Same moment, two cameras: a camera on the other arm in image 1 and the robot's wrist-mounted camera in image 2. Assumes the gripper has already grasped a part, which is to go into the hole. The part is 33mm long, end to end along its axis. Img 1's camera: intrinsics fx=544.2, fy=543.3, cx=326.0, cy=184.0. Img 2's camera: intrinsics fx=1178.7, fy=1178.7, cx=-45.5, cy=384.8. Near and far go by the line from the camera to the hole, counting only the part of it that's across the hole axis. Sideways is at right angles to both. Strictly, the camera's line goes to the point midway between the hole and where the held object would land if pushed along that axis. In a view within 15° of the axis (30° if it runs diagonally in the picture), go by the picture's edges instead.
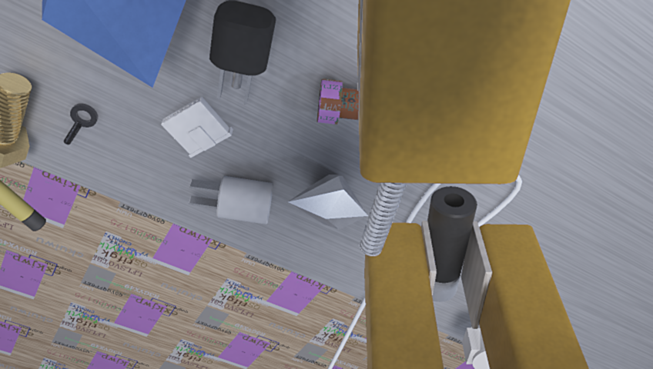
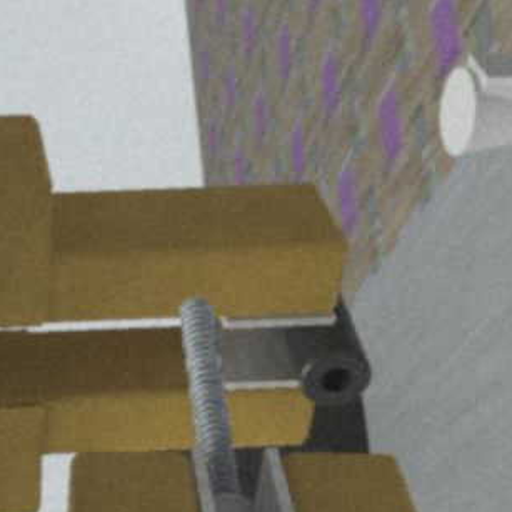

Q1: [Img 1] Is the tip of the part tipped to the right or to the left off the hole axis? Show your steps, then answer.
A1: Tip at (370, 247)
10 mm back along its center line: (385, 206)
If it were straight, that would be at (372, 205)
The difference has a component of 12.0 px to the right
At about 6.44 px/mm, that's 12.0 / 6.44 = 1.9 mm
Its back end leans asin(1.9 / 10) = 11° that way, so its tip points to the left
Final answer: Left

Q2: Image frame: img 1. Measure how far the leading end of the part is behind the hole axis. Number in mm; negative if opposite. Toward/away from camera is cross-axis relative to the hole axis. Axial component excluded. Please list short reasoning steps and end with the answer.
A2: Img 1: tip at (370, 247), hole at (454, 200)
Img 2: tip at (195, 308), hole at (336, 380)
Let g be the gap along the axis, d the offset away from img 1's camera, and s the offset to the right in img 1
s ≈ -14.0 mm
In img 1 it looks -10.6 mm out along the axis: 0.74 g + 0.67 d + 0.05 s = -10.6
In img 2 it looks -12.6 mm across the axis (right is positive): 0.81 d - 0.58 s = -12.6
Solving: g = 9.8 mm, d = -25.6 mm
Final answer: -25.6
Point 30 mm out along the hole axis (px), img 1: (479, 74)
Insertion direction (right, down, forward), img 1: [0.01, 0.74, 0.67]
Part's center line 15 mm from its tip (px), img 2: (208, 403)
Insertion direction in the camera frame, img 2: [0.04, -0.62, 0.78]
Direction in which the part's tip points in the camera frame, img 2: [0.03, -0.76, 0.65]
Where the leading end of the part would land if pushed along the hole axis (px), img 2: (185, 263)
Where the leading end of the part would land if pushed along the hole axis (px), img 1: (367, 284)

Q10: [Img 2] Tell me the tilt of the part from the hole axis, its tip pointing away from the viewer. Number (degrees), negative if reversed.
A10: -10
